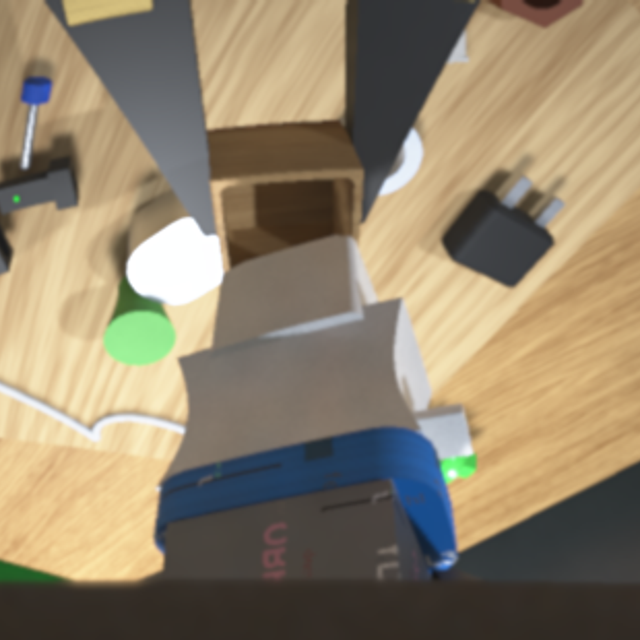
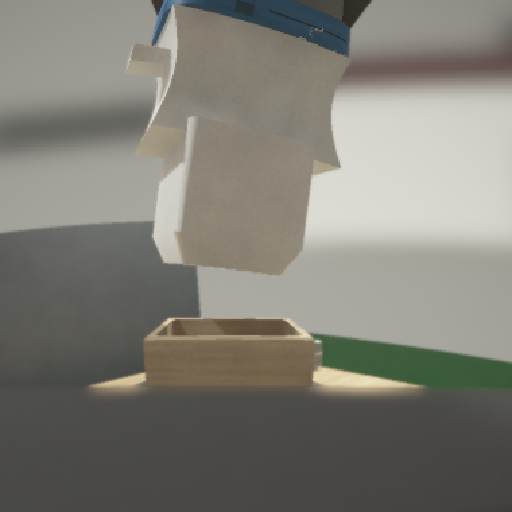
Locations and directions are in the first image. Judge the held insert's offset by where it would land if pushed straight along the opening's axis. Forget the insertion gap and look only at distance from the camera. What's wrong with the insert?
Too far from the camera.
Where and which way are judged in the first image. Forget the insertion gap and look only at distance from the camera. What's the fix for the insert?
Move it toward the camera.
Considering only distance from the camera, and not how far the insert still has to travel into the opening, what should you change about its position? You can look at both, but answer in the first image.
Move it closer to the camera
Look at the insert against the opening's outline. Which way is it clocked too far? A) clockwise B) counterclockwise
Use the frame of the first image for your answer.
B
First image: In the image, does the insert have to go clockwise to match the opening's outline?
Yes.
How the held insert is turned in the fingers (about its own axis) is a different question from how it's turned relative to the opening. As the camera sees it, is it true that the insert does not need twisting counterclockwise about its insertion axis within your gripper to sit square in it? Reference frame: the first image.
Yes
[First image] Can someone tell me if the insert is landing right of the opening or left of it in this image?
It's landing right of it.
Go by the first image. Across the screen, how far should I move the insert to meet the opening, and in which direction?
1.6 mm to the left
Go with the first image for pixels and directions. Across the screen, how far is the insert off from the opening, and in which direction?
1.6 mm to the right
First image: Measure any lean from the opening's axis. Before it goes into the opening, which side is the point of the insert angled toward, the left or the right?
It's angled toward the right.
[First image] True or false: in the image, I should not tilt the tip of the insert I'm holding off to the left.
False
